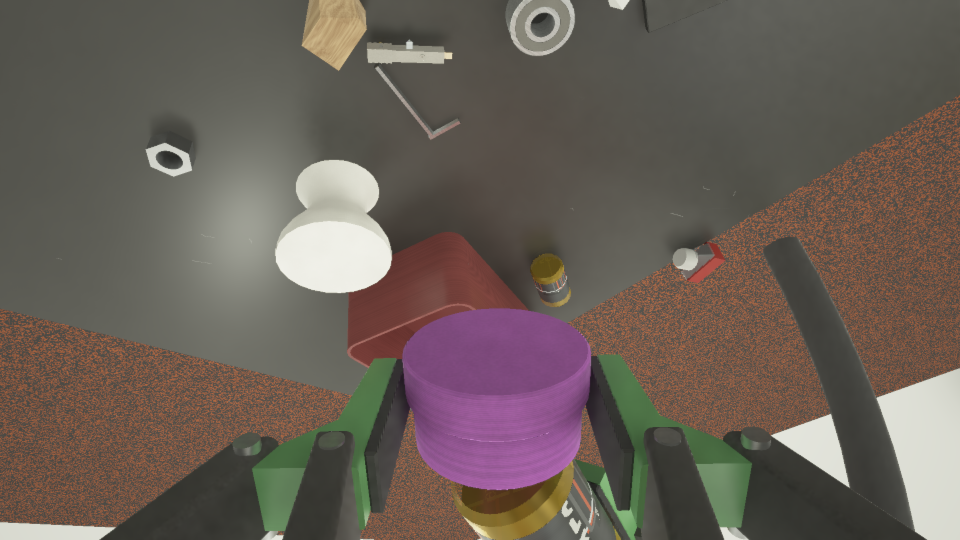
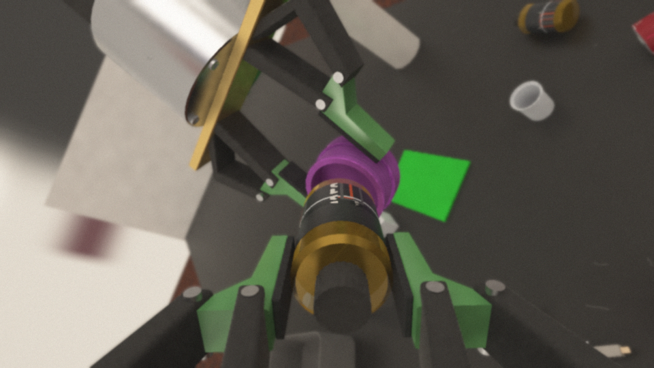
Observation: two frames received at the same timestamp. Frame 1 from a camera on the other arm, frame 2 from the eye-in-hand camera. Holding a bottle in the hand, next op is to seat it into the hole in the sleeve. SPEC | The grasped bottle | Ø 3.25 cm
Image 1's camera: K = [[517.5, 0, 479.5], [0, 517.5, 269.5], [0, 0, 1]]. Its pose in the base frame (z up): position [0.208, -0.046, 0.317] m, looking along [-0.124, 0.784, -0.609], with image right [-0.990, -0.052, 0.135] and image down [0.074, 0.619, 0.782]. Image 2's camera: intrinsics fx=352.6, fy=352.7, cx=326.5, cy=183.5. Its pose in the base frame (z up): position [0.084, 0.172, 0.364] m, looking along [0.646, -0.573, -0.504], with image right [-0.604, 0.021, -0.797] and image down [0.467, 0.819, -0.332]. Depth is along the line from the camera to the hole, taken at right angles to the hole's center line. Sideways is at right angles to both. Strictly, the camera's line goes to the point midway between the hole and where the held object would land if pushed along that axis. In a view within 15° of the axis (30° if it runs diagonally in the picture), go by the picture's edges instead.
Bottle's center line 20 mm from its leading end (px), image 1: (532, 504)
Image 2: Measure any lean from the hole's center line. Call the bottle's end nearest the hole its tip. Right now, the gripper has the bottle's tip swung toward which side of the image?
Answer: Left
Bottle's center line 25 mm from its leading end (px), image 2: (340, 237)
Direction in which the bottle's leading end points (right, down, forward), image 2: [0.02, -0.35, 0.94]
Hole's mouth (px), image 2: (343, 195)
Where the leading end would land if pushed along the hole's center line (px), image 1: (502, 425)
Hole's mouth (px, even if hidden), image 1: (497, 431)
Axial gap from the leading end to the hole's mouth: 0.0113 m
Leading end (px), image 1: (503, 461)
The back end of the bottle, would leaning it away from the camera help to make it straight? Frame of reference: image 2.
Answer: Yes
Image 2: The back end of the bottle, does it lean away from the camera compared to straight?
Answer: No
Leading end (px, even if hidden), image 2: (339, 210)
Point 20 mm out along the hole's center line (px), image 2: (325, 219)
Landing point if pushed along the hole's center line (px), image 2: (348, 197)
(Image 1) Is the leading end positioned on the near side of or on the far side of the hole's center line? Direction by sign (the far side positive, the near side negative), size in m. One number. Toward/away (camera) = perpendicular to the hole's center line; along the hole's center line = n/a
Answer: 0.0025
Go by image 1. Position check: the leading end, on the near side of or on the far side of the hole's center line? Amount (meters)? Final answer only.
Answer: 0.0025 m to the far side
